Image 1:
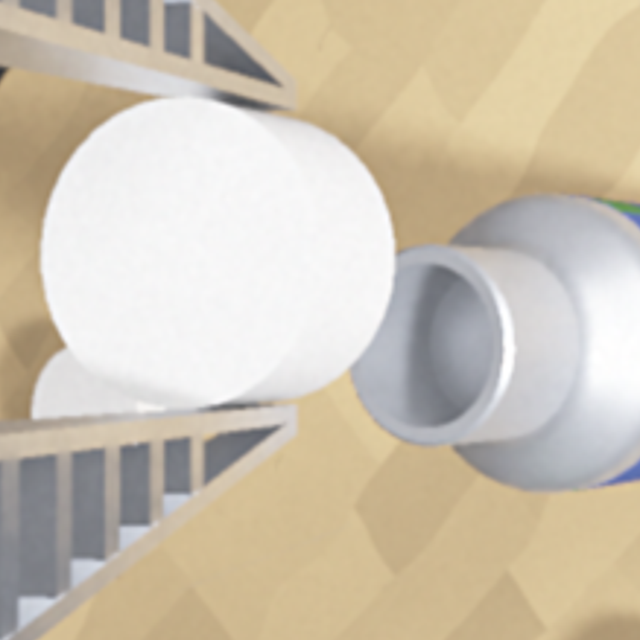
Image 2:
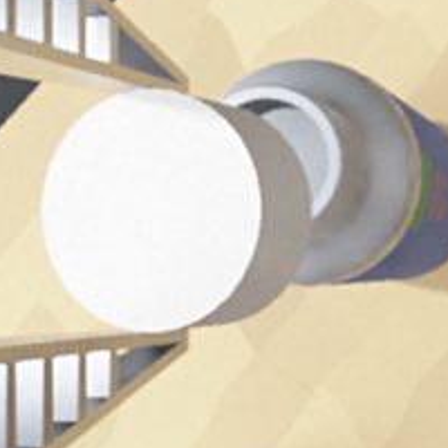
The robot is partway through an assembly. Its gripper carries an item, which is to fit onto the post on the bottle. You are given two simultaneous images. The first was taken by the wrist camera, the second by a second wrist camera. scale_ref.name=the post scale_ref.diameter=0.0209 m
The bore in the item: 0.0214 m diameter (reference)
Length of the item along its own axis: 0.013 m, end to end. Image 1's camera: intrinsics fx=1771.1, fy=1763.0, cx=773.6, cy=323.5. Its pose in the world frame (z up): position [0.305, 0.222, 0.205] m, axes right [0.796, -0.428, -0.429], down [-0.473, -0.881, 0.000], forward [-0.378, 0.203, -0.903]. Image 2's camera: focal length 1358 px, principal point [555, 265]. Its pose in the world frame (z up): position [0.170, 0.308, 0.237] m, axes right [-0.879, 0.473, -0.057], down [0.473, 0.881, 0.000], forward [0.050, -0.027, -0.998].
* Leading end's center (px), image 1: [263, 259]
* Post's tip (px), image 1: [424, 345]
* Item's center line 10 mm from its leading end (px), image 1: [201, 255]
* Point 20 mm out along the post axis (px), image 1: [293, 347]
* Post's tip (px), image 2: [266, 161]
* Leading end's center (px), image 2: [210, 214]
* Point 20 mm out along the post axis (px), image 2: [221, 148]
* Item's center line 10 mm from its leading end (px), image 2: [165, 211]
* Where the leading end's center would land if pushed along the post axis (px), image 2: [266, 221]
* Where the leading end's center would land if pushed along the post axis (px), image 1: [424, 267]
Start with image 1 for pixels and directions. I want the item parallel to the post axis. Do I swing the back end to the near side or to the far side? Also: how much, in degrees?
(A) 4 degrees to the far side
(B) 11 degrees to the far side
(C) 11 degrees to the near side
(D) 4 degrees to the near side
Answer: B
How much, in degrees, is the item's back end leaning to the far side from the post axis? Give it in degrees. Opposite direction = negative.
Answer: -11
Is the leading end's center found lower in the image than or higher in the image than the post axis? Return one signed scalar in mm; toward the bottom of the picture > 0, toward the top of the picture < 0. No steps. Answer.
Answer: -8.1
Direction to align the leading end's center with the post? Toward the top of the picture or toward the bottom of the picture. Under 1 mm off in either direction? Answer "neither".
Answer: Down
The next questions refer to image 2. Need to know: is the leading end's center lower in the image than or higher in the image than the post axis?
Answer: Lower
